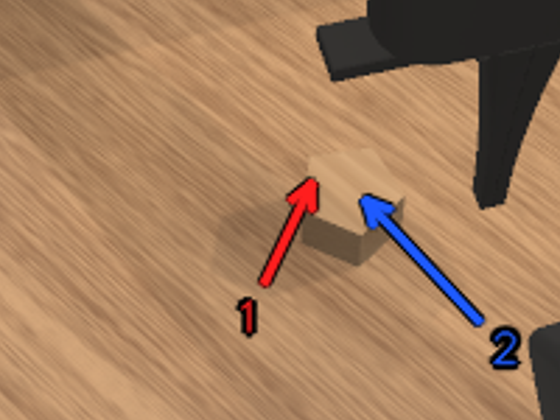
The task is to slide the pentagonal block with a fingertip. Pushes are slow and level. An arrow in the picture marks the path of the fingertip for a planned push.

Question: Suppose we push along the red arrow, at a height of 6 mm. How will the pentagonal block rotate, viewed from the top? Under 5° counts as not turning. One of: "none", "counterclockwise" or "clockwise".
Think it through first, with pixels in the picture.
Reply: The push goes from (264, 282) to (311, 184).
In the picture, it goes mostly up.
The center of mass is at (349, 205). Projected to the push's height, it's at (348, 212).
The push's line passes left of the center of mass.
Pushing up, left of the center of mass, turns it clockwise.
Answer: clockwise
